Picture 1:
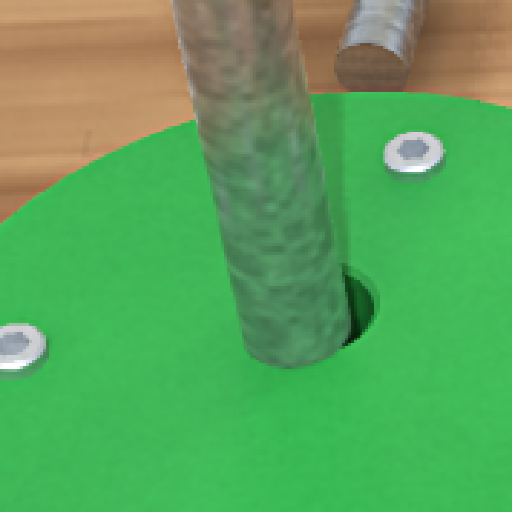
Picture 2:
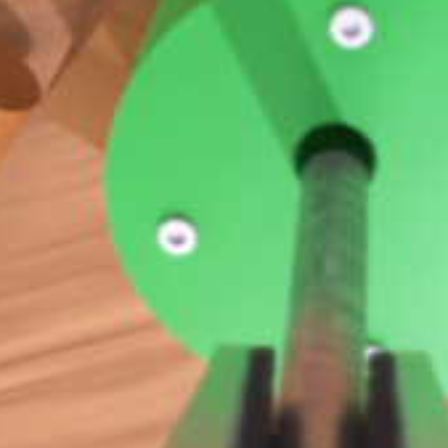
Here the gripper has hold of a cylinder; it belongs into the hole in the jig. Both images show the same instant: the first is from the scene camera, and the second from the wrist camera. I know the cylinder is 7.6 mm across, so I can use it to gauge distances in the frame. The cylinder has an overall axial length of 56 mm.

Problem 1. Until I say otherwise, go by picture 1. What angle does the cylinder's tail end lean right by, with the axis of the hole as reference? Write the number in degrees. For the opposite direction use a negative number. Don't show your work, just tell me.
-1

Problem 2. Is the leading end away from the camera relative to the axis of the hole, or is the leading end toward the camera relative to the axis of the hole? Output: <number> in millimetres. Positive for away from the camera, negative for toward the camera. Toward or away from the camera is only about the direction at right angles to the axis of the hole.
-2.1

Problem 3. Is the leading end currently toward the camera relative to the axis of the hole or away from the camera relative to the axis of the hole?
Toward

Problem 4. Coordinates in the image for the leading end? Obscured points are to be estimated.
[297, 329]

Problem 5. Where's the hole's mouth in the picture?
[310, 308]

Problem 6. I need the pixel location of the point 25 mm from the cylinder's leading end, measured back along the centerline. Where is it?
[243, 59]

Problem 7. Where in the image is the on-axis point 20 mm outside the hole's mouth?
[273, 96]

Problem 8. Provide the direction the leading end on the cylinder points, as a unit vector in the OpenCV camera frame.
[0.00, 0.76, 0.65]

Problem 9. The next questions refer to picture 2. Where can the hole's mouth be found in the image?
[335, 160]

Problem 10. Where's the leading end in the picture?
[335, 180]

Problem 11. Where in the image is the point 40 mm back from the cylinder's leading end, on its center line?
[321, 406]

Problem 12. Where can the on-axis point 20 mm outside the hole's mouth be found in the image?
[331, 255]

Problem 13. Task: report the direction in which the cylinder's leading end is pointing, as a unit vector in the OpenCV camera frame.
[0.03, -0.44, 0.89]

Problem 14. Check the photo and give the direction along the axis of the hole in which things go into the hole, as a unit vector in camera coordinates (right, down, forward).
[0.02, -0.44, 0.90]

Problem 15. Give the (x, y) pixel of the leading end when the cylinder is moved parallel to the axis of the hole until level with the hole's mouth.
[335, 179]

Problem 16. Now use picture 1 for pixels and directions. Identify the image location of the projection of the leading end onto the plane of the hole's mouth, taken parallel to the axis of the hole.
[297, 331]
